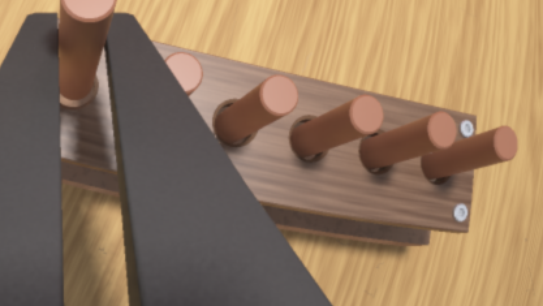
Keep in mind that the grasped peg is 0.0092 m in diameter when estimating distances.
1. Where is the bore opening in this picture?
(73, 84)

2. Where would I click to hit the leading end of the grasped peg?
(74, 83)

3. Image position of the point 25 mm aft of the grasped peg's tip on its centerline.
(79, 53)

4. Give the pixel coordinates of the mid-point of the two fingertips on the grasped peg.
(80, 19)

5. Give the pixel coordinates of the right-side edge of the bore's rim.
(95, 84)

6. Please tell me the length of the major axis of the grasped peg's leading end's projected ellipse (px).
32

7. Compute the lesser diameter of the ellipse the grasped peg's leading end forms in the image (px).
31

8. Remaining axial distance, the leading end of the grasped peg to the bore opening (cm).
Hard to tell when looking along the axis: probably 0.30 to 1.90 cm. A side view would settle it.

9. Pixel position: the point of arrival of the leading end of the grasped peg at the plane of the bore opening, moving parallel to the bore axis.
(73, 88)

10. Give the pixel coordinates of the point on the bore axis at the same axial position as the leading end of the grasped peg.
(74, 79)

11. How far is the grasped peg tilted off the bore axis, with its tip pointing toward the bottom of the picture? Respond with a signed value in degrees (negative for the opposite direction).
0

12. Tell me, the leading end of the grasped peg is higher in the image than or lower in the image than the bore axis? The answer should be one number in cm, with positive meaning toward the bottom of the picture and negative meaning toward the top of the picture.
+0.09

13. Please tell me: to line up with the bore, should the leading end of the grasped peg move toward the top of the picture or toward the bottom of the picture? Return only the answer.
up
